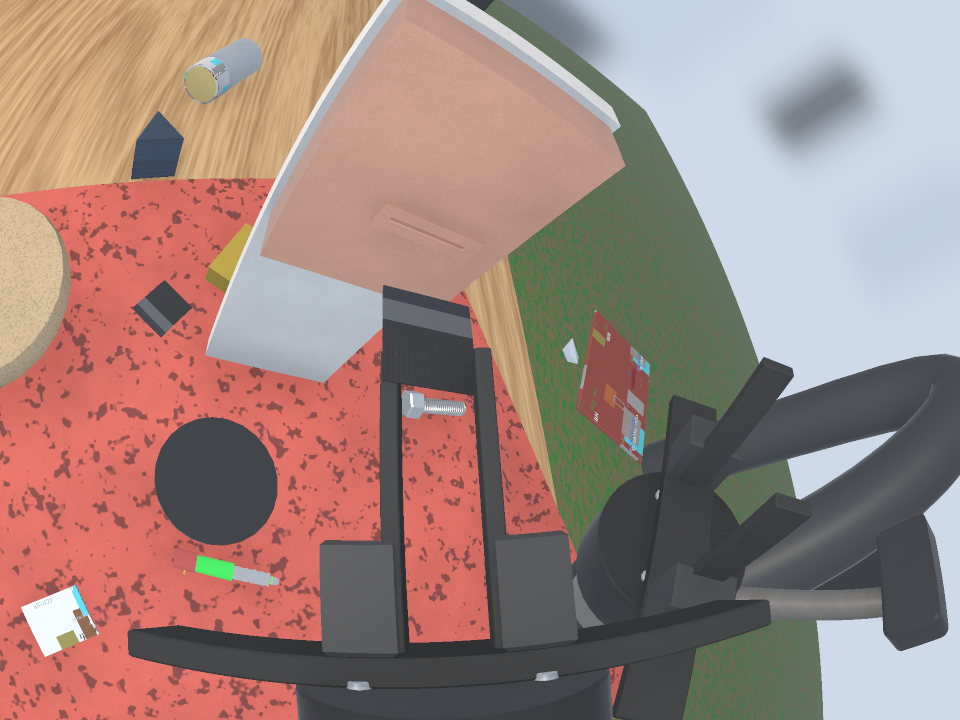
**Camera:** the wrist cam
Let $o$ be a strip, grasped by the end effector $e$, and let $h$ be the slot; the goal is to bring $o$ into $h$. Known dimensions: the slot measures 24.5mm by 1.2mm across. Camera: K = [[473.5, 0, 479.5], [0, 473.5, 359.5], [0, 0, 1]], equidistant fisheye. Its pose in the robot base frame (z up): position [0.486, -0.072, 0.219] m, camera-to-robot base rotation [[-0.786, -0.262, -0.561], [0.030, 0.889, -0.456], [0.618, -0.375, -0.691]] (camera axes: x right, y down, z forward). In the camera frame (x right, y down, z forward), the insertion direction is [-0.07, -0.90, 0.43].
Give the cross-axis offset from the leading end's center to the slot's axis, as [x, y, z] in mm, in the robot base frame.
[-2.0, -0.1, -2.3]
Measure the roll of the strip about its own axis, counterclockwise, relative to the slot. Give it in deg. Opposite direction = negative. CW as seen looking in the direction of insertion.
+7
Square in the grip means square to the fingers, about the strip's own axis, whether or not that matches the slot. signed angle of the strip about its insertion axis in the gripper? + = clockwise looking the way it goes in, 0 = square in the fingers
+27°
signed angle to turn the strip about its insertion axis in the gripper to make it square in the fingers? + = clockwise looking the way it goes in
-27°
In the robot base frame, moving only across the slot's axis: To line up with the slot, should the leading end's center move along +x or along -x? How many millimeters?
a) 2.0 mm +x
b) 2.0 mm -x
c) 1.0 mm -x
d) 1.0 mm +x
b
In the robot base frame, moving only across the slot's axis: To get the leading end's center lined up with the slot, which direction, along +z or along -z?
-z
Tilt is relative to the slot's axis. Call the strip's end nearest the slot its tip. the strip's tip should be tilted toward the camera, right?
yes
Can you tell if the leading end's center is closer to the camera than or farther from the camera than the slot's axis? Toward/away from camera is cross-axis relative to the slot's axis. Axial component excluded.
Closer
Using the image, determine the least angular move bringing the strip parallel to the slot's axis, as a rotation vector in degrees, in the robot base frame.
[-5, 0, 1]
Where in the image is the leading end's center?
(427, 296)
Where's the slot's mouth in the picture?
(428, 234)
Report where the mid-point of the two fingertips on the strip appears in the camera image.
(436, 358)
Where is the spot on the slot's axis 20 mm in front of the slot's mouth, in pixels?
(428, 292)
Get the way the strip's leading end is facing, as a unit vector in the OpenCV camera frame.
[-0.11, -0.86, 0.50]
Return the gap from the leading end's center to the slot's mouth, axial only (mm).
23.1 mm
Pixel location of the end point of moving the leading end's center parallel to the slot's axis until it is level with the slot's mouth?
(427, 227)
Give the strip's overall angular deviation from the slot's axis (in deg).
5 deg
